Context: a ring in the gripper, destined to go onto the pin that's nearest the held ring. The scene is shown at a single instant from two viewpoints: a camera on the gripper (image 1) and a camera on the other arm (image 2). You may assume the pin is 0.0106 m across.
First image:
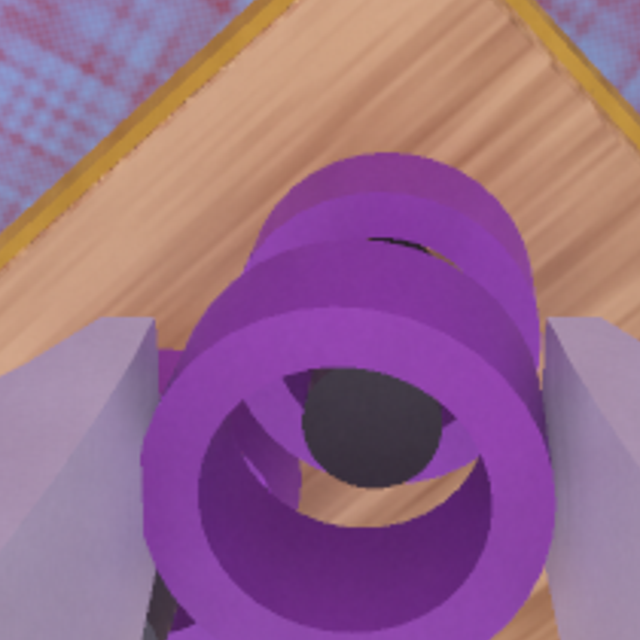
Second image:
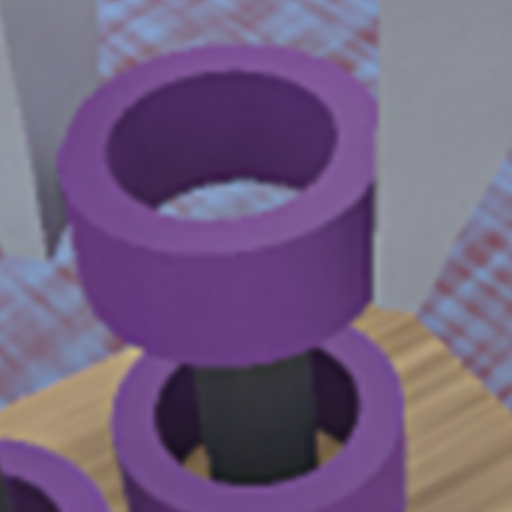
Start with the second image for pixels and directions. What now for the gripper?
It's lined up and straight, so push it straight on.
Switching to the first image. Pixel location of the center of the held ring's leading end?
[357, 411]
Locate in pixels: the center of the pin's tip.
[371, 425]
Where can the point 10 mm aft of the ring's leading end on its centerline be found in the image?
[347, 481]
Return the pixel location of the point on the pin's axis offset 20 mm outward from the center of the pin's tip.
[351, 578]
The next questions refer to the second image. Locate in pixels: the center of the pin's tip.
[242, 286]
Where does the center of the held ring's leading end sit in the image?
[234, 255]
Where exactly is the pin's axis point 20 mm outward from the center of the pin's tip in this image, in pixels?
[220, 103]
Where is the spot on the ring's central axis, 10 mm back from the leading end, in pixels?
[224, 166]
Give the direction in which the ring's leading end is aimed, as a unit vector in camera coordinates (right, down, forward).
[0.05, 0.76, 0.65]
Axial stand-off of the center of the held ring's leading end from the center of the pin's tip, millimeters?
1.8 mm
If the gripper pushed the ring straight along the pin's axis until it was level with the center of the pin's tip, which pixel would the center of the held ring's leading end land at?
[236, 270]
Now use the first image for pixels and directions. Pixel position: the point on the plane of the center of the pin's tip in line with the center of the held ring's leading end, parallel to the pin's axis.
[359, 400]
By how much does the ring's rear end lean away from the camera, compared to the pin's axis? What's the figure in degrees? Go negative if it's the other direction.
0
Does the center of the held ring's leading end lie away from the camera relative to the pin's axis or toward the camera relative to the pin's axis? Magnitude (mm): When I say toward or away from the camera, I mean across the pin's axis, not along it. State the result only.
1.8 mm toward
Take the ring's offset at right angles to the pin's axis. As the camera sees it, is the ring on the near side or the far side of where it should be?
the near side
